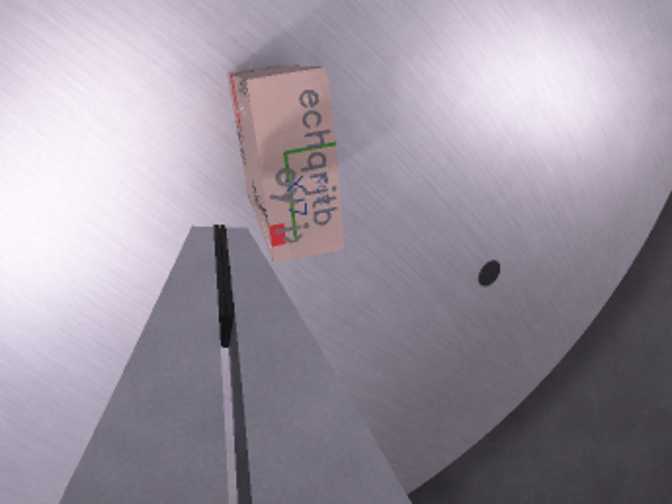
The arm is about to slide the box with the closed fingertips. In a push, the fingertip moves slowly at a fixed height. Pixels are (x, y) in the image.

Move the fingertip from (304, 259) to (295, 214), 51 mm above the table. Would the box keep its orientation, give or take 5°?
Yes.
